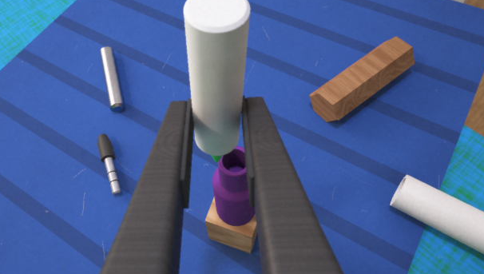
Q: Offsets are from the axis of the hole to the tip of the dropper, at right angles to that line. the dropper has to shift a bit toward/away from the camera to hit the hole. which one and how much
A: away, 7.3 mm

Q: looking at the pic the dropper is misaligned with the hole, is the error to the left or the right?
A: to the left

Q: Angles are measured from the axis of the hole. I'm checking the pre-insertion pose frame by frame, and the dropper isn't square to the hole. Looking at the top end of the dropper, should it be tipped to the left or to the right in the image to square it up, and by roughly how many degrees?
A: To the left, about 2.8°

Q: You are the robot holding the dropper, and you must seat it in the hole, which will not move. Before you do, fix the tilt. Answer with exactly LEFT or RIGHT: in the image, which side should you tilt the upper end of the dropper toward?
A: LEFT
